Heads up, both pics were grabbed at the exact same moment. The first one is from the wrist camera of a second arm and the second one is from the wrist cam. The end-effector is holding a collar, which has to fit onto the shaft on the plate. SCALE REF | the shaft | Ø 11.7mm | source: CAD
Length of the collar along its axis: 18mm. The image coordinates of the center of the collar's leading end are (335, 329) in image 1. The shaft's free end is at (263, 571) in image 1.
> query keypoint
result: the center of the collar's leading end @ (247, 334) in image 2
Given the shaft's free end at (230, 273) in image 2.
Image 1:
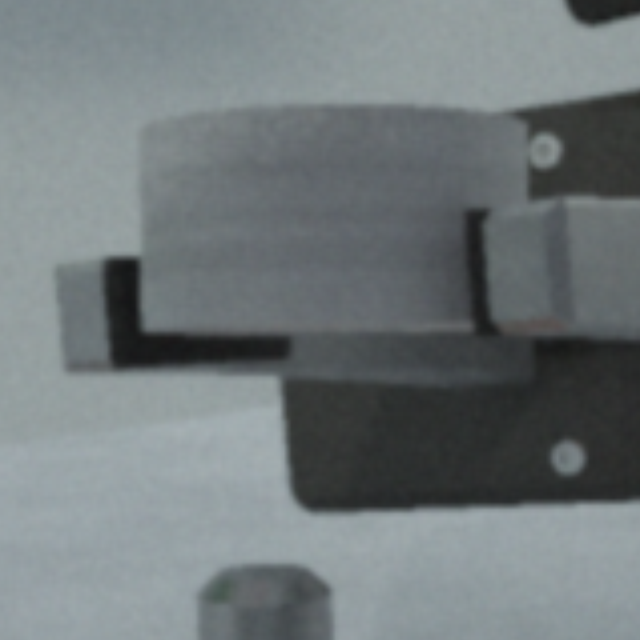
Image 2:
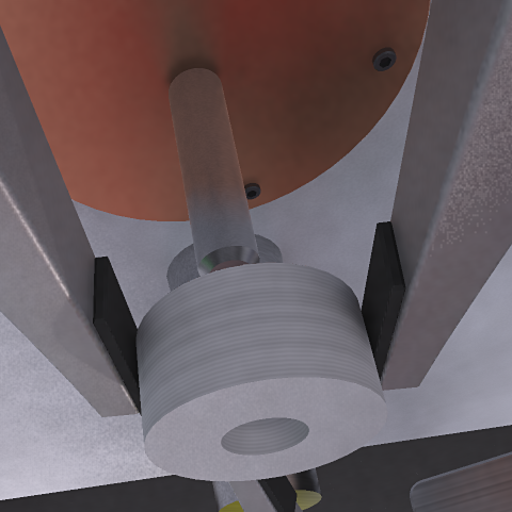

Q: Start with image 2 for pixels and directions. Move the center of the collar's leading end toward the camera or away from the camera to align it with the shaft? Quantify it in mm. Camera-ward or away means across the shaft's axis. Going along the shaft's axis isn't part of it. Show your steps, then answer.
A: Image 2: leading end at (247, 334), shaft at (230, 273)
Image 1: leading end at (335, 329), shaft at (263, 571)
Let g be the gap along the axis, d the offset away from image 2's camera, and s the offset to the right in image 2
s ≈ 0.8 mm
In image 2 it looks 9.6 mm out along the axis: 0.83 g + 0.56 d = 9.6
In image 1 it looks 21.7 mm out along the axis: 0.98 g - 0.16 d - 0.09 s = 21.7
Solving: g = 20.1 mm, d = -12.7 mm
Answer: 12.7 mm away
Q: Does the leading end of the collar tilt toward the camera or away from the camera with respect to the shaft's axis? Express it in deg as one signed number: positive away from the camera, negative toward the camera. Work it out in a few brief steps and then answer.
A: Leading end at (247, 334)
10 mm back along its center line: (256, 390)
If it were straight, that would be at (258, 391)
The difference has a component of 1.6 px toward the camera
At about 2.72 px/mm, that's 1.6 / 2.72 = 0.6 mm
Its back end leans asin(0.6 / 10) = 3° that way, so its leading end points away from the camera
Answer: 3
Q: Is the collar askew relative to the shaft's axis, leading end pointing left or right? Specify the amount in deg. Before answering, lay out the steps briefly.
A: Leading end at (247, 334)
10 mm back along its center line: (256, 390)
If it were straight, that would be at (258, 391)
The difference has a component of 1.5 px left
At about 6.78 px/mm, that's 1.5 / 6.78 = 0.2 mm
Its back end leans asin(0.2 / 10) = 1° that way, so its leading end points right
Answer: 1 deg right
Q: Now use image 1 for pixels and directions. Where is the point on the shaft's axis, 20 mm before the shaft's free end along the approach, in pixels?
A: (258, 338)
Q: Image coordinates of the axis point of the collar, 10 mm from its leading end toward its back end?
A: (334, 218)
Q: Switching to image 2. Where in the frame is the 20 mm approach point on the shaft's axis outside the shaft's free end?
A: (248, 369)
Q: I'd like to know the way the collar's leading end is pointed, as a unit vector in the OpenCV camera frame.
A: [-0.10, -0.89, 0.45]
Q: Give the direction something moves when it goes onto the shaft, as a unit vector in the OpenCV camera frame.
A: [-0.14, -0.91, 0.40]
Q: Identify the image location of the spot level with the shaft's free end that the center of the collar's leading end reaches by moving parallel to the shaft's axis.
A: (226, 230)
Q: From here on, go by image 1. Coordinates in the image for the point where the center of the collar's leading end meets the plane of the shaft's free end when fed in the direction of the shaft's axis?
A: (339, 548)
